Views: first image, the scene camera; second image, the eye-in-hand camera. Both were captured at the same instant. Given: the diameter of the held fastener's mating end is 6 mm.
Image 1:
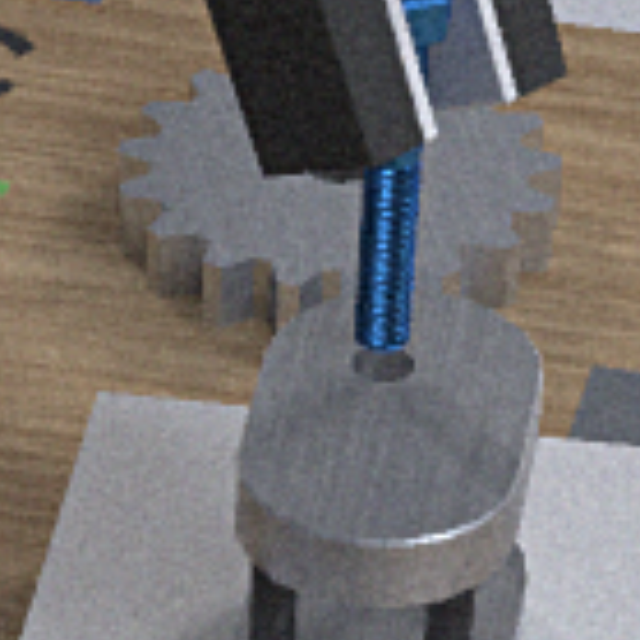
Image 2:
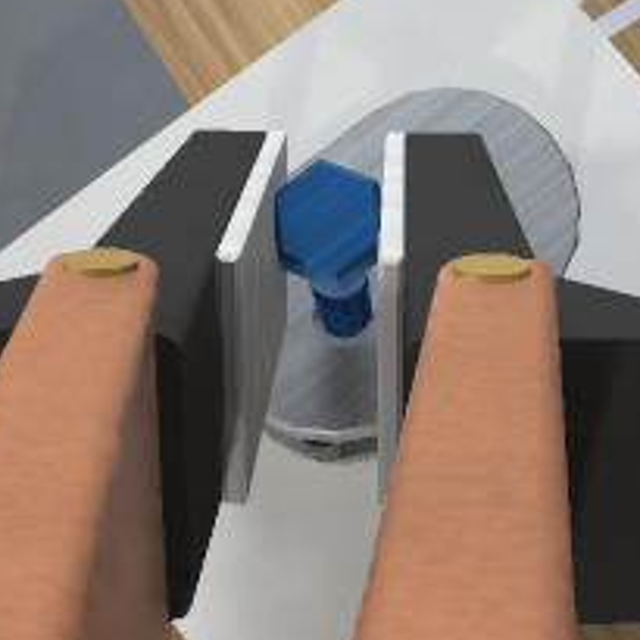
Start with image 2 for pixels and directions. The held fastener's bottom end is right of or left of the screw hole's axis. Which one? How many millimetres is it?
0 mm

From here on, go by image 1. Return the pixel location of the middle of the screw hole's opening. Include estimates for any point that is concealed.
(382, 363)

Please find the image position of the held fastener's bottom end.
(381, 338)

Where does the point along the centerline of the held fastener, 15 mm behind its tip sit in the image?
(389, 212)

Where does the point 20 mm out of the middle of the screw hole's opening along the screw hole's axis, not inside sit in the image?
(392, 196)

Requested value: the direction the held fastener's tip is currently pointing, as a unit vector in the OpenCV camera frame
[0.02, 0.70, 0.71]

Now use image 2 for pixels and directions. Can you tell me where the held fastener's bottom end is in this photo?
(344, 312)

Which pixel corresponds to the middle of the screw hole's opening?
(343, 316)

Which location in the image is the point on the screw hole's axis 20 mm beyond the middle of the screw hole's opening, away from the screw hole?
(337, 278)

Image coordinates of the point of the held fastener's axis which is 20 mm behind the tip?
(337, 272)

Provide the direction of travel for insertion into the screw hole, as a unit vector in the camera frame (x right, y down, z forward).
[-0.07, 0.31, 0.95]

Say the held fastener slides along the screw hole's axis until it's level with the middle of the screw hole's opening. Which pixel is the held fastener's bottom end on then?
(345, 317)

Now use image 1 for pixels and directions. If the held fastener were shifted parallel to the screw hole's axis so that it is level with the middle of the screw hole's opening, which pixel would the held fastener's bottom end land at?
(380, 364)
